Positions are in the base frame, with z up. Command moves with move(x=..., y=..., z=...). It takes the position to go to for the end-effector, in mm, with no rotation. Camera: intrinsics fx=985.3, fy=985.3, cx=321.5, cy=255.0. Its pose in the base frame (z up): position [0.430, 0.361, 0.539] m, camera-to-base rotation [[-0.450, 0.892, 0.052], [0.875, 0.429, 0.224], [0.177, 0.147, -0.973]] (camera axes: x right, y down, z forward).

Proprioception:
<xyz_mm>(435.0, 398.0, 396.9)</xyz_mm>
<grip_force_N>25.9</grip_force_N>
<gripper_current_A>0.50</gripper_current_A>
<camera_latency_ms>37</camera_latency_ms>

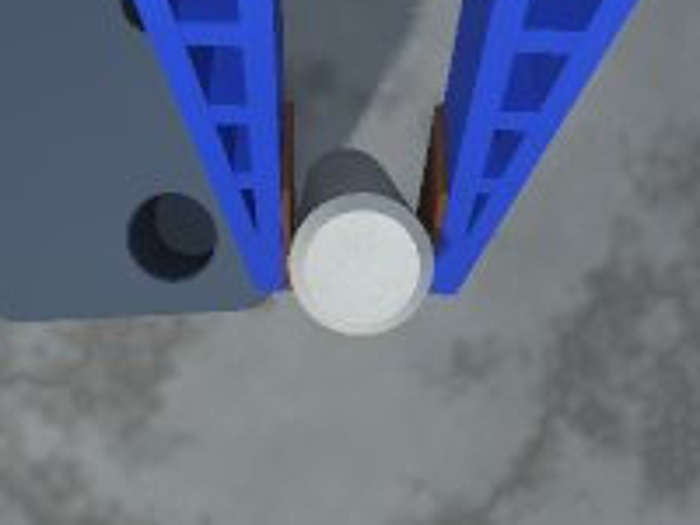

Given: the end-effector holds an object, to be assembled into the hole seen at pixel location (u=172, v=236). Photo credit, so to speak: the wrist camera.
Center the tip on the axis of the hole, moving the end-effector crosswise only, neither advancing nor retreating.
move(x=463.6, y=368.9, z=389.8)
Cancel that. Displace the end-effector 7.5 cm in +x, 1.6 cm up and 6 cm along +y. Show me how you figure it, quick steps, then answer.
Now at (435.0, 398.0, 396.9)
Move by (75.0, 60.0, 16.0)
x: 435.0 + 75.0 = 510.0
y: 398.0 + 60.0 = 458.0
z: 396.9 + 16.0 = 412.9
Answer: move(x=510.0, y=458.0, z=412.9)
